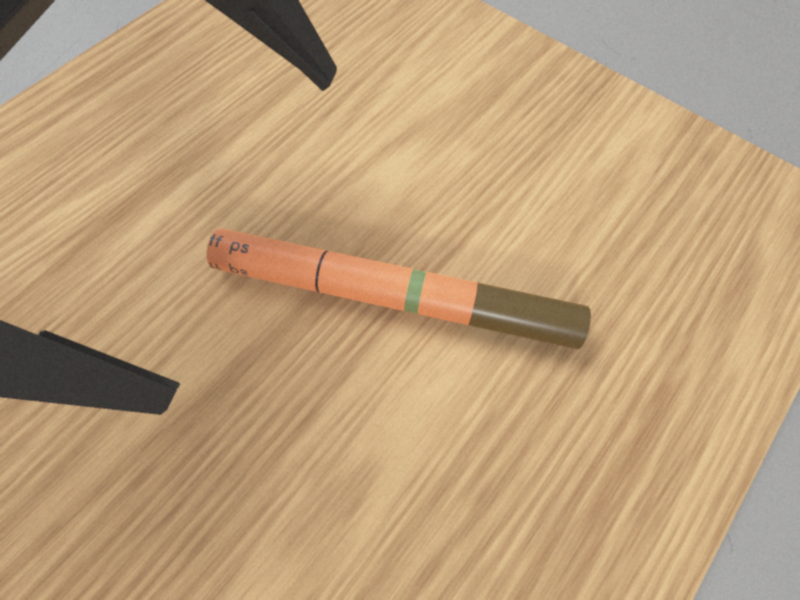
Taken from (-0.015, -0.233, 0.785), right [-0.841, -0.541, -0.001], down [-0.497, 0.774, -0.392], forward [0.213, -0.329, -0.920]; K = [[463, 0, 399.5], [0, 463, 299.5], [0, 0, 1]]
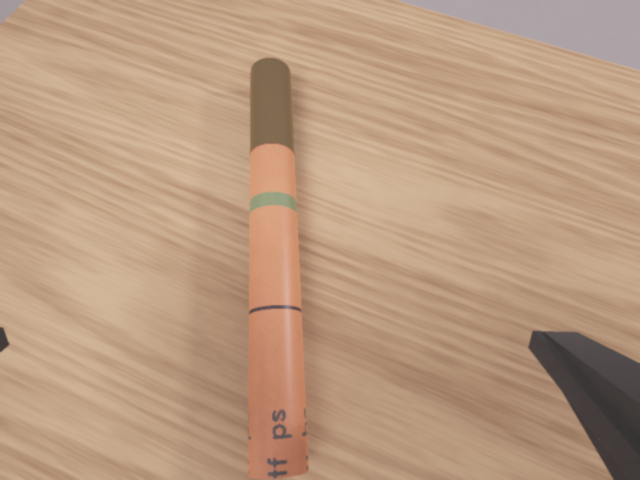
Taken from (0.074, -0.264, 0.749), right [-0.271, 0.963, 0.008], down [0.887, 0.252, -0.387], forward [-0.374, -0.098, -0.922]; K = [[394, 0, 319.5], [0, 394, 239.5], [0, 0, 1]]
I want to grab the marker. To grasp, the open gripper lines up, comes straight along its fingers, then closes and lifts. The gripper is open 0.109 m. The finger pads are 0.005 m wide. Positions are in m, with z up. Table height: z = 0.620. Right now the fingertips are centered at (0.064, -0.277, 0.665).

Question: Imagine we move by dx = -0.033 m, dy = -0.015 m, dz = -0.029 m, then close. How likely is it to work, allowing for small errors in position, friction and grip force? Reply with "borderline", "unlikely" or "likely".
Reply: borderline
